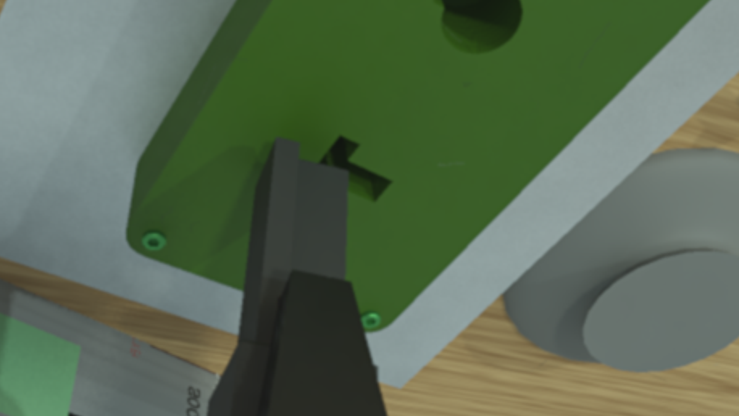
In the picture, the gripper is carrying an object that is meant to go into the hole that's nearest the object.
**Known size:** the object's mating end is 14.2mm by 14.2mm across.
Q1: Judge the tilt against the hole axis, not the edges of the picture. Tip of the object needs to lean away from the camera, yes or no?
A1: Yes
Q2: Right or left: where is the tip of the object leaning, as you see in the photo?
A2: right
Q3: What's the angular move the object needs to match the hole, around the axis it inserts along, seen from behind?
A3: 14.4 degrees clockwise
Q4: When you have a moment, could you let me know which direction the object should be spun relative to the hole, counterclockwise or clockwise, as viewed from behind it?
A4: Clockwise
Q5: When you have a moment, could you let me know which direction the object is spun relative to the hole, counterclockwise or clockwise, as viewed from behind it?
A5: Counterclockwise
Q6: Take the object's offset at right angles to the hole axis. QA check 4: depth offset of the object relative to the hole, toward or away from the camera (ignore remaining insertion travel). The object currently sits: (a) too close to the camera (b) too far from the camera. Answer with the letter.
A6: a
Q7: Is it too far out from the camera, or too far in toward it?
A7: Too far in toward the camera, 6.0 mm.
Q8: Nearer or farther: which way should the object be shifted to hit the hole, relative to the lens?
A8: Farther
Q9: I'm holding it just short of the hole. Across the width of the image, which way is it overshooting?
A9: To the left.
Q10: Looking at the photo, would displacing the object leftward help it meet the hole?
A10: No
